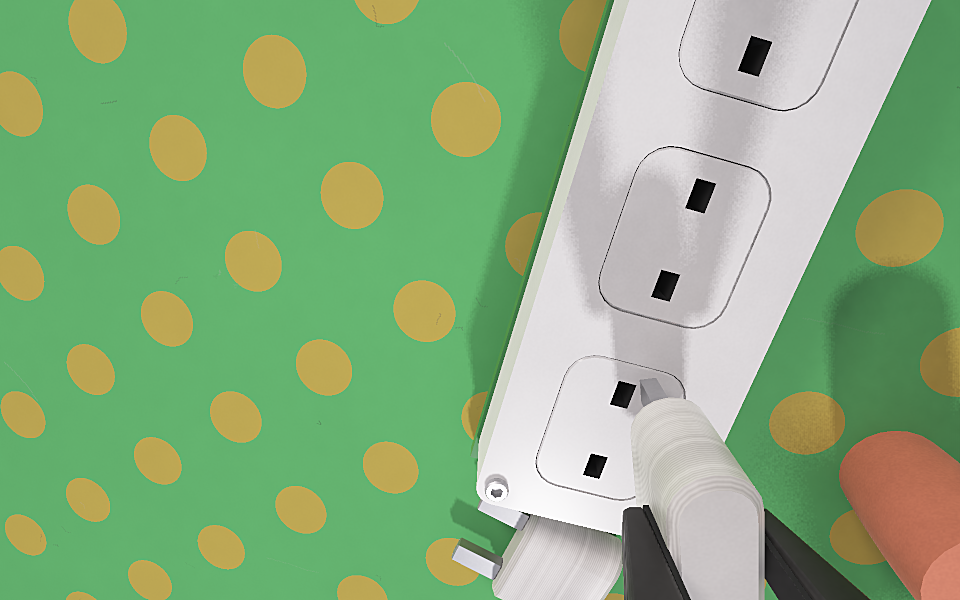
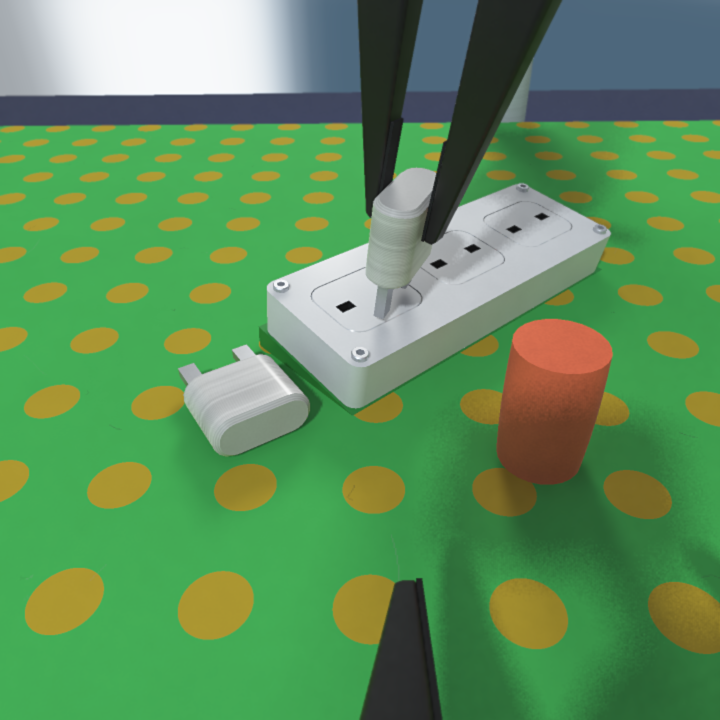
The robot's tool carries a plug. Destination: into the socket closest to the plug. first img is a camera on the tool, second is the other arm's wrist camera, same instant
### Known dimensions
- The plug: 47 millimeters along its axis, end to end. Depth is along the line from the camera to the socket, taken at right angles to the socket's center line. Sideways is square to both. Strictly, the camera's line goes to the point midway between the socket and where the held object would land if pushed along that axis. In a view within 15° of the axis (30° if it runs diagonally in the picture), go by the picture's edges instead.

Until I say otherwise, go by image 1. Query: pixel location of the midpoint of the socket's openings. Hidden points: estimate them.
(608, 431)
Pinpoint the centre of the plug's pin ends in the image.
(650, 427)
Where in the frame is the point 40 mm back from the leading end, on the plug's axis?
(705, 540)
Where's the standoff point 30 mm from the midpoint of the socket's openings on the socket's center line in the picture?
(635, 507)
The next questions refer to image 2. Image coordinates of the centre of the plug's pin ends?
(392, 298)
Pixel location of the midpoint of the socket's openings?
(367, 296)
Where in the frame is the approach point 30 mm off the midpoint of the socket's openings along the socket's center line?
(375, 230)
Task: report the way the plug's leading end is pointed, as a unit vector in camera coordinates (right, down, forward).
[-0.09, 0.72, 0.69]
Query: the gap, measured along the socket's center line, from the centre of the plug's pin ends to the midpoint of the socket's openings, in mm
2.5 mm
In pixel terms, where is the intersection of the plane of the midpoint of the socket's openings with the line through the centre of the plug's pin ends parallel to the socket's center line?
(392, 303)
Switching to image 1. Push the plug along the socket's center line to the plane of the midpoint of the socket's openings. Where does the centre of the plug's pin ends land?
(648, 422)
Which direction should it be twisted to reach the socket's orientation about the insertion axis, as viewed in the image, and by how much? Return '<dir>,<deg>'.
clockwise,24
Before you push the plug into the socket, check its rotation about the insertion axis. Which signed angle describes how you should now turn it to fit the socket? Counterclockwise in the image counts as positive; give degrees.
-24°
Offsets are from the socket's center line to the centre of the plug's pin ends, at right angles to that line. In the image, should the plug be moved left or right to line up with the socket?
Left
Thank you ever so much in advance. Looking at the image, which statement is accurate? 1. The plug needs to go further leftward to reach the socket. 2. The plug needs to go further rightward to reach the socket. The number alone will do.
1
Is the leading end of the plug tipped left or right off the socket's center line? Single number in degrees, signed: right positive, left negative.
0
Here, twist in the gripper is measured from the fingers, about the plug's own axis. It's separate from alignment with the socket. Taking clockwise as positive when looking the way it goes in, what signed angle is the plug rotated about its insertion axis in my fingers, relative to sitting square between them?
-8°
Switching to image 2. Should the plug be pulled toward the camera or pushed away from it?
pushed
